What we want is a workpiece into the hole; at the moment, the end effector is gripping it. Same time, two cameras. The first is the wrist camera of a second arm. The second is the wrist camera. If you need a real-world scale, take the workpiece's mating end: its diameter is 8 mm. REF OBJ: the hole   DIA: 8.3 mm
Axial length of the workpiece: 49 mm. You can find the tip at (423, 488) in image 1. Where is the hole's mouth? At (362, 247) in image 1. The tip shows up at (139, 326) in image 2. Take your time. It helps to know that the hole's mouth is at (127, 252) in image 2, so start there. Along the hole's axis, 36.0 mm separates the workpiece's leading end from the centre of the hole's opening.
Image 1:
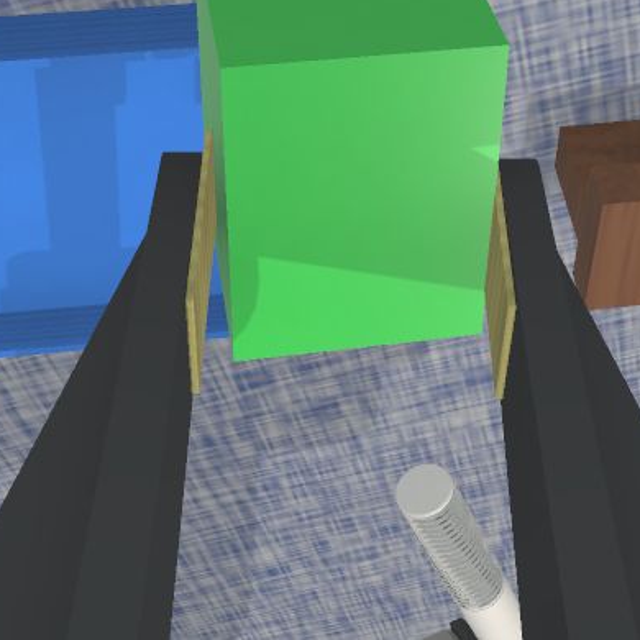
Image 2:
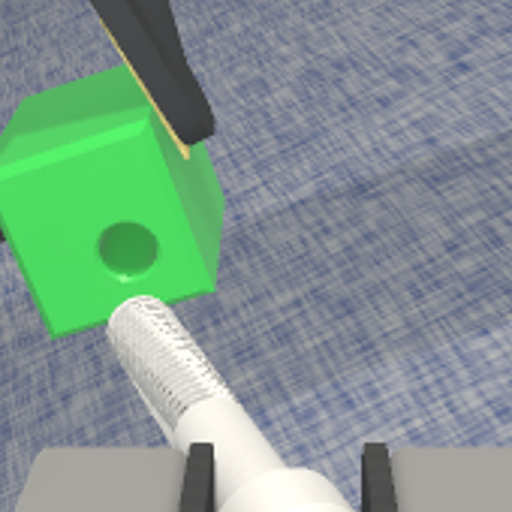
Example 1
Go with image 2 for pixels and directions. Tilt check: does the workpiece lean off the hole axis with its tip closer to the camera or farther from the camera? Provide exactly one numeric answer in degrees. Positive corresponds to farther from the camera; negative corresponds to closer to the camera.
8

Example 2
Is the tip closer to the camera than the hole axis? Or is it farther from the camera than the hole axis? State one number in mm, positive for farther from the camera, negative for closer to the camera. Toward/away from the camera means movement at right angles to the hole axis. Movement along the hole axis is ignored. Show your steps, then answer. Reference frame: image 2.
Image 2: tip at (139, 326), hole at (127, 252)
Image 1: tip at (423, 488), hole at (362, 247)
Let g be the gap along the axis, d the offset away from image 2's camera, and s the offset to the right in image 2
s ≈ 3.6 mm
In image 2 it looks 7.8 mm out along the axis: 0.43 g + 0.9 d - 0.02 s = 7.8
In image 1 it looks 30.2 mm out along the axis: 0.77 g - 0.45 d - 0.44 s = 30.2
Solving: g = 36.3 mm, d = -8.6 mm
Answer: -8.6

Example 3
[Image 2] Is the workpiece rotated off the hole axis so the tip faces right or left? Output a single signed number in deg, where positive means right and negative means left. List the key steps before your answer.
Tip at (139, 326)
30 mm back along its center line: (227, 456)
If it were straight, that would be at (108, 478)
The difference has a component of 111.6 px right
At about 10.66 px/mm, that's 111.6 / 10.66 = 10.5 mm
Its back end leans asin(10.5 / 30) = 20° that way, so its tip points left
Answer: -20
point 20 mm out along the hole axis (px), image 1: (358, 375)
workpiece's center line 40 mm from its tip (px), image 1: (504, 632)
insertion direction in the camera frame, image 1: [0.01, -0.80, -0.61]
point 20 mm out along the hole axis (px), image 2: (110, 317)
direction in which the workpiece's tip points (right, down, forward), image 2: [-0.38, -0.46, 0.80]
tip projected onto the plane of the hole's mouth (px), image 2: (165, 203)
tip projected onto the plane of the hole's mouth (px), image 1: (438, 270)

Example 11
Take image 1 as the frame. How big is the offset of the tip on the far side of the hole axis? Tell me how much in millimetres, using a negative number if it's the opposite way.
-3.3
